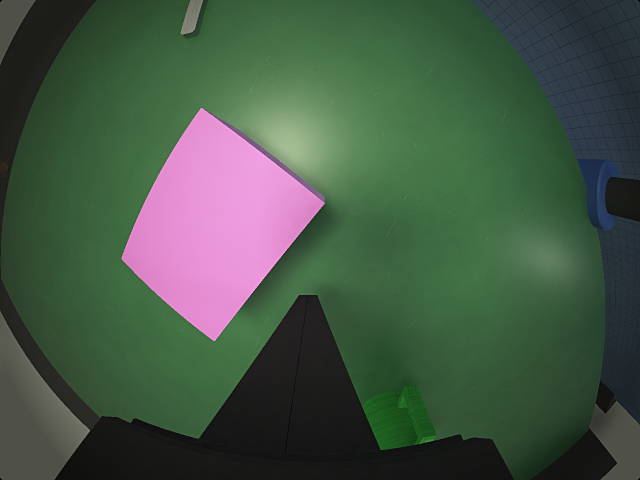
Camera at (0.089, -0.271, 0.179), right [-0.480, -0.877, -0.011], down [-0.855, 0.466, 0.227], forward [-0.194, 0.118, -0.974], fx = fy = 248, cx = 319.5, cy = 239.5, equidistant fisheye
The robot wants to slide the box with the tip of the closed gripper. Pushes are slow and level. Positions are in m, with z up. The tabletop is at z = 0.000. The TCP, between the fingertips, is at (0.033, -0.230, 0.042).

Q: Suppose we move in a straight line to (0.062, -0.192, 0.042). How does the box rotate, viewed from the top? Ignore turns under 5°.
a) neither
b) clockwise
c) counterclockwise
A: b
